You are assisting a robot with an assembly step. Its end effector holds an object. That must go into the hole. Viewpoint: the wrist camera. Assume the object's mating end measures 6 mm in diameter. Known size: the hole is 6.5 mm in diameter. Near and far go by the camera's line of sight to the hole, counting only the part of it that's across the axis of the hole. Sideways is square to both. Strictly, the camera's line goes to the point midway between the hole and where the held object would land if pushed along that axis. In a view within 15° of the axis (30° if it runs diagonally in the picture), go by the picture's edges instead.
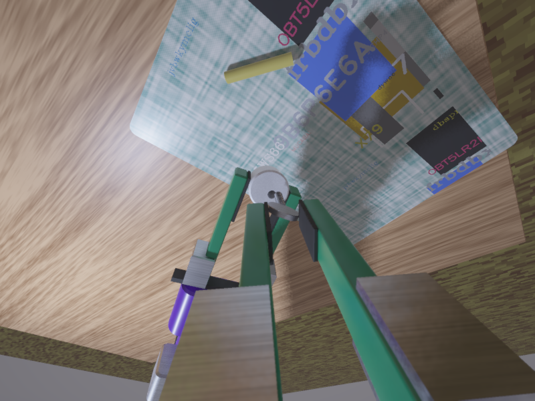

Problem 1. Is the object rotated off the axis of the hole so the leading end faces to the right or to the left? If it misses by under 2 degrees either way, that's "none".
right
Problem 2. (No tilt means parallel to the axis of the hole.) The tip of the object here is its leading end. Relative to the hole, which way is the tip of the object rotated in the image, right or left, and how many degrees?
Right, 4.6 degrees
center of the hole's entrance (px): (271, 194)
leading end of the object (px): (278, 195)
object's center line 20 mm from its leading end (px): (280, 204)
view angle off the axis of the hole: 19.0 degrees
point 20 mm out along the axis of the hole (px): (276, 203)
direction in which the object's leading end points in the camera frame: [-0.05, -0.31, 0.95]
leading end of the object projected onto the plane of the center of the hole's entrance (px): (277, 193)
